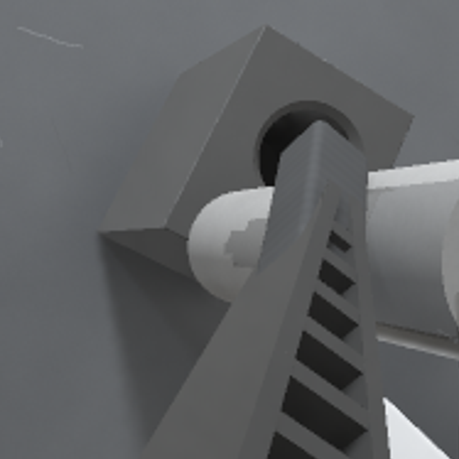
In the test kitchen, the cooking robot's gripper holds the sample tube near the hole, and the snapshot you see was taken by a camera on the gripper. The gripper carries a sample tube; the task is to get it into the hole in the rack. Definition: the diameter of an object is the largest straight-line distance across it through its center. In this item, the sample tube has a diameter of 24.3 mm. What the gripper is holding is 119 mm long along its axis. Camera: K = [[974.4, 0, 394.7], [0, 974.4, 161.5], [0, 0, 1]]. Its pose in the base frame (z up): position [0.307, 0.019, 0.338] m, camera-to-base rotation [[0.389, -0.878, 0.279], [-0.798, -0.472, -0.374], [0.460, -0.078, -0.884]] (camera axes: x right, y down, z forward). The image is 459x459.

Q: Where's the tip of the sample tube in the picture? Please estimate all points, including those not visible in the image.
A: (242,246)
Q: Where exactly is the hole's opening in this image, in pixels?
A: (311,160)
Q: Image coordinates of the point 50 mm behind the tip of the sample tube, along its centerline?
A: (321,250)
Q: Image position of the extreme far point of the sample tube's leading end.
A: (289,240)
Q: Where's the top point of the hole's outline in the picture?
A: (305,108)
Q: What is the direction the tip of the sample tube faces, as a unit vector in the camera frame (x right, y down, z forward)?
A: [-0.41, 0.07, 0.91]
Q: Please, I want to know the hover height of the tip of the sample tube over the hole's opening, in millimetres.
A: 13.5 mm
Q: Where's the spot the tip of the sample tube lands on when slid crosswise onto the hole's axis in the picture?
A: (333,155)
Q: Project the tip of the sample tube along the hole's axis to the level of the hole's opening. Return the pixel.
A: (223,246)
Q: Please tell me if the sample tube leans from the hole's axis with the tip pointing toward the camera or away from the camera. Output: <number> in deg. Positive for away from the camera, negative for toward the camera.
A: +3
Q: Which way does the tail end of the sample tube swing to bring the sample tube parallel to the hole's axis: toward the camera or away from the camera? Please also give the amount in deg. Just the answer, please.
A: Away, 3 deg
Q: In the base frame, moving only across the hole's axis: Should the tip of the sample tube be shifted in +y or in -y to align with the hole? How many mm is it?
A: -y, 10.3 mm
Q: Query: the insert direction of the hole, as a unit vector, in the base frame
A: [0.00, 0.00, -1.00]
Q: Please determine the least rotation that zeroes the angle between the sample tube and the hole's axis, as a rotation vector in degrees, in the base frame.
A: [2, 2, 0]
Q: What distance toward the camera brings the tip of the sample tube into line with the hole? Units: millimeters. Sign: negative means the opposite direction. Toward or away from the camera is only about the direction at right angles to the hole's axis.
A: -24.1
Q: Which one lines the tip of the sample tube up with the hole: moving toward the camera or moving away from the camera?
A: Away
